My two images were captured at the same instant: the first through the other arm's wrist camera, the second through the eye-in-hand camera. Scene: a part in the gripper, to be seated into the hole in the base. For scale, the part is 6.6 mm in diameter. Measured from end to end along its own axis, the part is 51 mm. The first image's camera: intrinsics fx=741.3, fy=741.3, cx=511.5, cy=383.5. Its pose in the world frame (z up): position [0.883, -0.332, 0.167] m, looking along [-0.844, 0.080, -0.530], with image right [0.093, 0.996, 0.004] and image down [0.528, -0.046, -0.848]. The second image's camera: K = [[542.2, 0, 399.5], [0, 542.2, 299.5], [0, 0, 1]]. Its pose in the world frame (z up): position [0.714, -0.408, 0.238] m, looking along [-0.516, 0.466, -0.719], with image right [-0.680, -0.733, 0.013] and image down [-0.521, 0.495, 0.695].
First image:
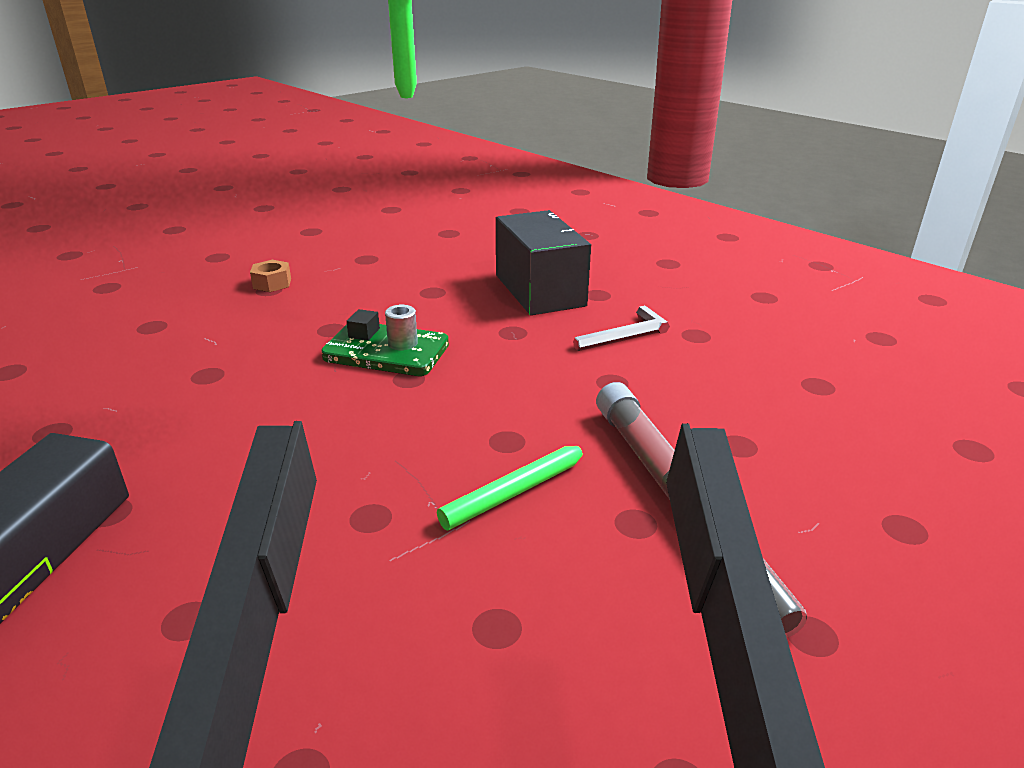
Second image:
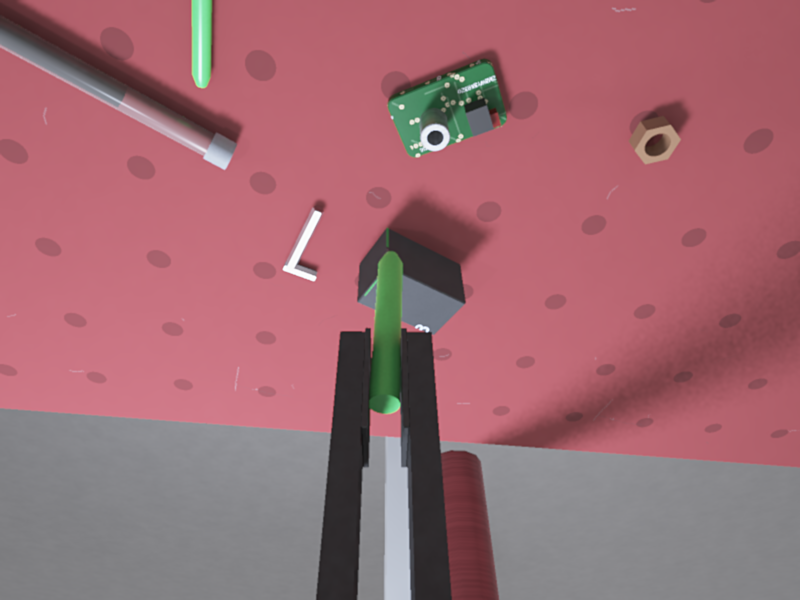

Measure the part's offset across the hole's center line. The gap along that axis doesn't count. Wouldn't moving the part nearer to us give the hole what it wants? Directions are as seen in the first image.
No

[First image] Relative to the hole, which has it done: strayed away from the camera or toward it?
toward
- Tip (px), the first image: (406, 96)
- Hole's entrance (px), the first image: (400, 310)
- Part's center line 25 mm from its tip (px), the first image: (400, 5)
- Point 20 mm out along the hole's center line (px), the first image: (395, 261)
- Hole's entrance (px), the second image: (435, 138)
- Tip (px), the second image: (391, 256)
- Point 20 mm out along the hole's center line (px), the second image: (438, 164)
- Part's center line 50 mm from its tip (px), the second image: (384, 402)
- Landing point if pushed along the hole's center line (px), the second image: (390, 123)
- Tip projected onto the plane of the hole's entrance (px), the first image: (422, 329)

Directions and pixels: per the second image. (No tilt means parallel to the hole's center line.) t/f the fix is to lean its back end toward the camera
false

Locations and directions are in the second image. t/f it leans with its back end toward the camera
true
